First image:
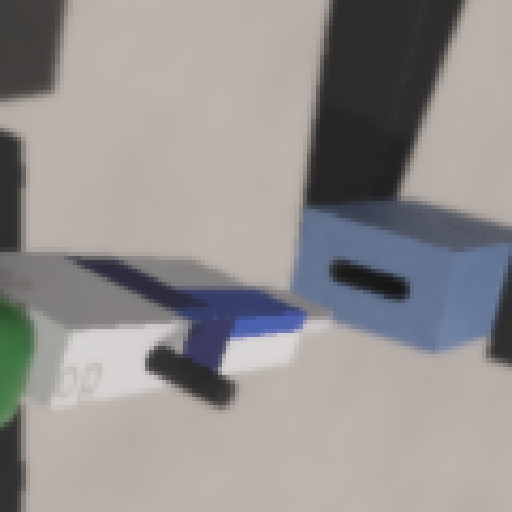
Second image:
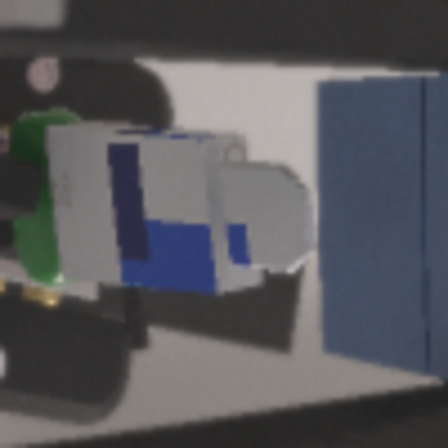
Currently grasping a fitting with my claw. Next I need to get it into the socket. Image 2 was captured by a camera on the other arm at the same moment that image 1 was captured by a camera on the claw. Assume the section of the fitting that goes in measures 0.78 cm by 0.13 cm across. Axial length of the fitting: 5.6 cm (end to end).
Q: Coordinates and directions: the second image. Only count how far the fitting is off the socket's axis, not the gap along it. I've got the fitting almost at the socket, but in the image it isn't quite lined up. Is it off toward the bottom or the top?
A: bottom
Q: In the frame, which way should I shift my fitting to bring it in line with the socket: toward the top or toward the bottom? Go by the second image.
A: top
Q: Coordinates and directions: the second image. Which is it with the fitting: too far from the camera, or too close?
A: Too far from the camera, 1.0 mm.
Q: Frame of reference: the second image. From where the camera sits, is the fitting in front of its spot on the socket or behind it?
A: behind
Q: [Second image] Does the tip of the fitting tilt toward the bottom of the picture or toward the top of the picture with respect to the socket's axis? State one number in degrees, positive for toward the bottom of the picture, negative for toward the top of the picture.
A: 0
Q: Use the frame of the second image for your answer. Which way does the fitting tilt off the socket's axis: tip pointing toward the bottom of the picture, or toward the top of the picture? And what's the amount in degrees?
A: 0°
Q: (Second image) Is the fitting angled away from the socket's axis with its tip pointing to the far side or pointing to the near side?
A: Far side
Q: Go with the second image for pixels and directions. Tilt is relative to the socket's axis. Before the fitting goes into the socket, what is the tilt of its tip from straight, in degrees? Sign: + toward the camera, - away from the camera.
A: -5°
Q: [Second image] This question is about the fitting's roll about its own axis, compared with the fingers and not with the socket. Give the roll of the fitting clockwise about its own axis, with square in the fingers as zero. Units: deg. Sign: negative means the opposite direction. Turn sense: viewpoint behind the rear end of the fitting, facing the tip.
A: 21
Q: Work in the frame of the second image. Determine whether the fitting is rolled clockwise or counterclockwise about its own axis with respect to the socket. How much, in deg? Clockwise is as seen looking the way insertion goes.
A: Clockwise, 6°
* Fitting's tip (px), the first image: [310, 305]
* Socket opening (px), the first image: [368, 279]
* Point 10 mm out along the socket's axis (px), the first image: [318, 290]
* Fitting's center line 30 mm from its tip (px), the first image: [107, 317]
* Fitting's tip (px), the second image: [309, 219]
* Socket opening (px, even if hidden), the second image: [384, 214]
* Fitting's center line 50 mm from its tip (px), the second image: [51, 197]
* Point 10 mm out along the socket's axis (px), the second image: [314, 208]
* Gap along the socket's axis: 12.6 mm
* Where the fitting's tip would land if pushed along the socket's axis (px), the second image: [396, 227]
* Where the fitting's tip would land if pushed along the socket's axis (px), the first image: [375, 291]
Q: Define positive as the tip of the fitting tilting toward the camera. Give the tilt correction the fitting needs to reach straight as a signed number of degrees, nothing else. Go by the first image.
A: 2
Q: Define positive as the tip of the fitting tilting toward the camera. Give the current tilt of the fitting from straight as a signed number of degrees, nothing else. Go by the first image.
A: -2
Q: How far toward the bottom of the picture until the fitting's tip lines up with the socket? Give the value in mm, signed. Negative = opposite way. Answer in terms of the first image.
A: -1.2
